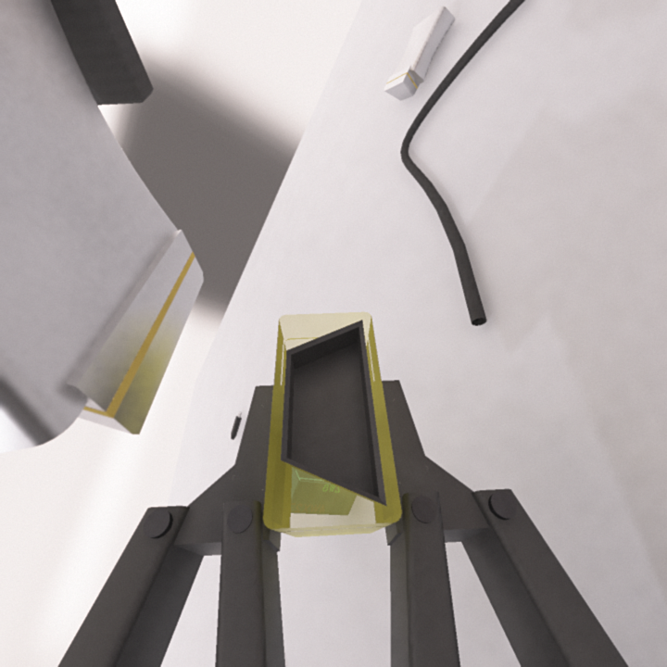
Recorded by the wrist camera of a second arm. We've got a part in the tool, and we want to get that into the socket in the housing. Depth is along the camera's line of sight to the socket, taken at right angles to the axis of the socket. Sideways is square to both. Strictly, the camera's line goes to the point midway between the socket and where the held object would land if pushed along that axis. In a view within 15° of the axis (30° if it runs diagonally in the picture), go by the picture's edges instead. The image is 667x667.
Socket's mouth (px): [328, 397]
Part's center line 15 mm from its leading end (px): [72, 271]
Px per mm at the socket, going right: 4.6
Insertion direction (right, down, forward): [0.00, 0.58, 0.81]
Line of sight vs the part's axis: 59°
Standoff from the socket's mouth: 17.1 mm
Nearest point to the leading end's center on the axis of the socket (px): [326, 355]
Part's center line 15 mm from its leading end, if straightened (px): [74, 284]
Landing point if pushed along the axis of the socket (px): [176, 388]

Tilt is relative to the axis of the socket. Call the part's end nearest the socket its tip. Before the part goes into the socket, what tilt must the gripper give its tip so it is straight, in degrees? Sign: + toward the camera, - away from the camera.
-14°

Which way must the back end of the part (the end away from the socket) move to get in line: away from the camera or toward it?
Toward it

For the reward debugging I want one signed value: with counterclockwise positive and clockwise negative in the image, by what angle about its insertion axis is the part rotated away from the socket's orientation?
4°

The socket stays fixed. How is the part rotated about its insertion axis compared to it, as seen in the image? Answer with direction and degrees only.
counterclockwise 4 degrees

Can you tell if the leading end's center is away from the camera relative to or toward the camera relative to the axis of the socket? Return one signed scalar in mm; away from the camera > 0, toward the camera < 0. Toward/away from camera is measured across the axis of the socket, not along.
19.6

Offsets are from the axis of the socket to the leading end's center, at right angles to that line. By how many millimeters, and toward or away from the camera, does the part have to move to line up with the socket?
19.6 mm toward the camera.

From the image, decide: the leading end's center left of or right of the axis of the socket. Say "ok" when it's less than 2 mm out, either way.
Left

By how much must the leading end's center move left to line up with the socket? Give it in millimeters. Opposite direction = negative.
-27.0
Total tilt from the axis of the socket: 14°
